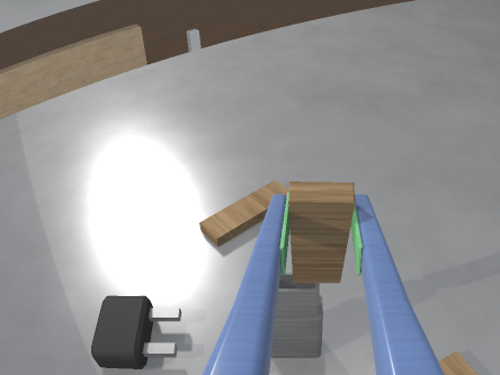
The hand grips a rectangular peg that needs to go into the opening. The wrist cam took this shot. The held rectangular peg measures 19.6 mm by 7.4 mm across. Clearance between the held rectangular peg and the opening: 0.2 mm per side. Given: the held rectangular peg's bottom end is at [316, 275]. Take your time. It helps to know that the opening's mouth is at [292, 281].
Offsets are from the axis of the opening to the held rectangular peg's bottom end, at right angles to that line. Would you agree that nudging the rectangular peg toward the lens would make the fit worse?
No
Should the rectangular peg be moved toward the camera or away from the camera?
toward the camera
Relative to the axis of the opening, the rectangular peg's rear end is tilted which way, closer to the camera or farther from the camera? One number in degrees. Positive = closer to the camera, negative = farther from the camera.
16.9
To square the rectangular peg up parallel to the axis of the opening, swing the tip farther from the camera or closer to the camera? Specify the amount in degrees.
Closer, 16.9 degrees
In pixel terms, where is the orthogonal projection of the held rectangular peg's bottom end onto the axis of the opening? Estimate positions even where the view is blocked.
[292, 277]
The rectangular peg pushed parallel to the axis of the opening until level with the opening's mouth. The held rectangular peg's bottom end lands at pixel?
[316, 279]
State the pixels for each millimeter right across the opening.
2.4
